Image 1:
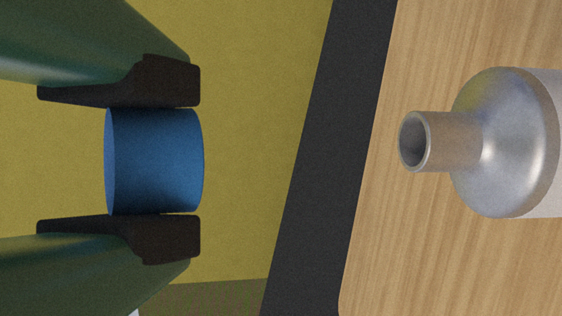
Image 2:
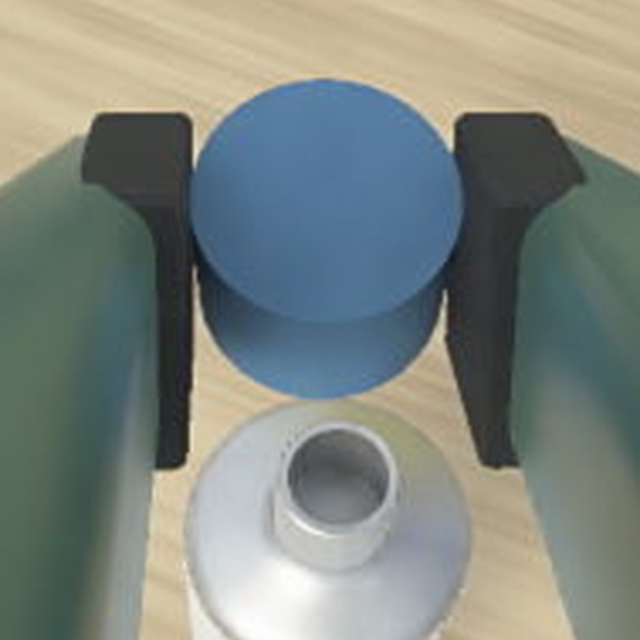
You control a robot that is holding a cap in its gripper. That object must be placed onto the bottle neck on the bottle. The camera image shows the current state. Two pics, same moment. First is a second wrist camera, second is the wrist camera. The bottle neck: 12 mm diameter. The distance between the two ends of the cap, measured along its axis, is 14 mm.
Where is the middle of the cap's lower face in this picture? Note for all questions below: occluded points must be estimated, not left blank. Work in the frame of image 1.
(192, 160)
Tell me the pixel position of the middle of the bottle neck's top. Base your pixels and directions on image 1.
(412, 141)
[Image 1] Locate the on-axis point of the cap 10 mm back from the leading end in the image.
(132, 161)
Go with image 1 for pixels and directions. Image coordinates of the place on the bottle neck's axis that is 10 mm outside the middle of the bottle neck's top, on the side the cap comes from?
(366, 140)
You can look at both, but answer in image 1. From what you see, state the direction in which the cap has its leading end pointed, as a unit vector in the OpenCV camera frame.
[0.94, -0.02, 0.35]
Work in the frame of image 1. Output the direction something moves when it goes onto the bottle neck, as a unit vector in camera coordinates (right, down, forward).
[0.94, 0.00, 0.35]
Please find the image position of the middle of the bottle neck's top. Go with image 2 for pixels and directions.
(338, 477)
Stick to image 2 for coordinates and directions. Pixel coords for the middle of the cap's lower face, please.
(320, 285)
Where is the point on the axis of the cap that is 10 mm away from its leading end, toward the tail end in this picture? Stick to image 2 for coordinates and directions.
(324, 223)
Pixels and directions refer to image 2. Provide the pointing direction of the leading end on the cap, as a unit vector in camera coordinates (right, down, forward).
[0.02, 0.45, 0.89]
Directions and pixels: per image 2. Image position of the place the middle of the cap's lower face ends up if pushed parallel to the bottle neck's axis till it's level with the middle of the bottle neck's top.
(299, 473)
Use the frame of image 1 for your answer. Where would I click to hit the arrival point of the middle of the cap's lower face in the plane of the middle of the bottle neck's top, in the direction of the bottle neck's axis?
(411, 160)
